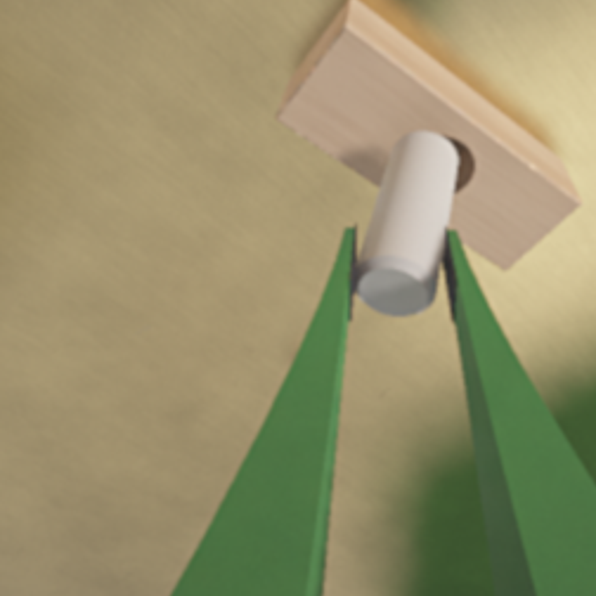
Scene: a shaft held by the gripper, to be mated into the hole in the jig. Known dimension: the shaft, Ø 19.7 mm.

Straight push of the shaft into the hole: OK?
Not yet. Tilt the shaft's tail end 11 deg right and 5 deg toward the camera, pivoting on its leading end. Move the shaft 4.3 mm right and 9.1 mm away from the camera. Then slide it straight in.
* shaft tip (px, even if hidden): (424, 156)
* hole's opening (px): (440, 167)
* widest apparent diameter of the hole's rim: 70 px
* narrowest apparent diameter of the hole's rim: 60 px
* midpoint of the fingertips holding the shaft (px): (400, 244)
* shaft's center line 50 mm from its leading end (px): (396, 276)
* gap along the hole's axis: 7.8 mm
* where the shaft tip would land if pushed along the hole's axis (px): (423, 143)
